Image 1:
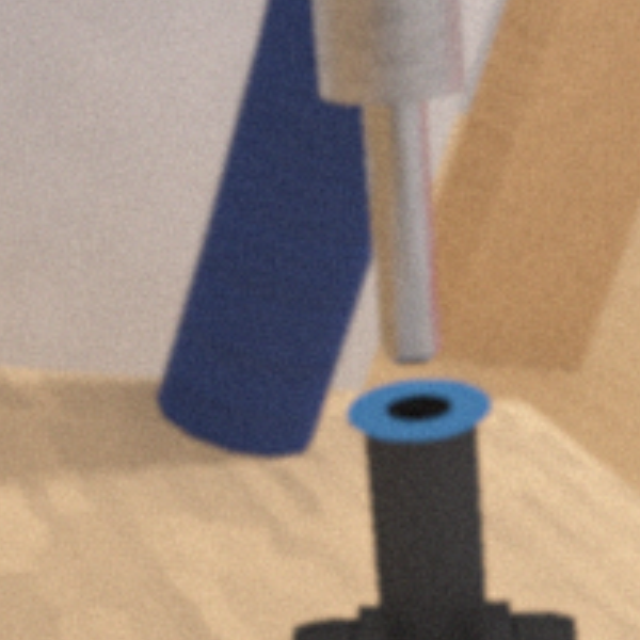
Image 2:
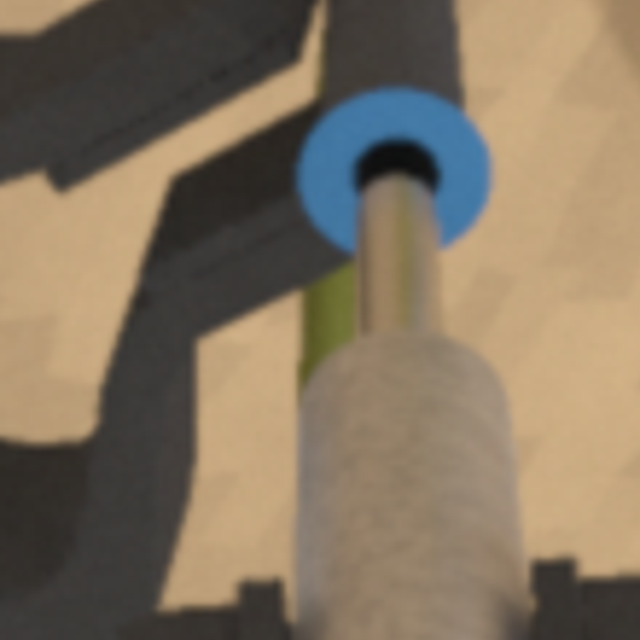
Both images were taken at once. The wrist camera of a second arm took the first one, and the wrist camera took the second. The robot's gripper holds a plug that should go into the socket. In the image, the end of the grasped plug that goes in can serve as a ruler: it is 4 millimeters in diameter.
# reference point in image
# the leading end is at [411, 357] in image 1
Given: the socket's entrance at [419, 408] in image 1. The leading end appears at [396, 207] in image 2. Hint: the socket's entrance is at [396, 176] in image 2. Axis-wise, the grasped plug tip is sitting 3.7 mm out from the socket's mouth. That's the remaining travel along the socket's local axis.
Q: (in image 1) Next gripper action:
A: It's lined up and straight, so guide it straight in.
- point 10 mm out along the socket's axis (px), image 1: [409, 266]
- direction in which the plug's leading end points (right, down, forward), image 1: [0.05, 0.95, 0.30]
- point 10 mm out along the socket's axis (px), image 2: [400, 280]
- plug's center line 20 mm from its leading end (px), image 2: [405, 447]
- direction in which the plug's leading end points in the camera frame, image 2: [-0.04, -0.38, 0.92]
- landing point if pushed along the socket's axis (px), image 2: [394, 171]
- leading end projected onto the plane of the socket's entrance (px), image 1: [415, 408]
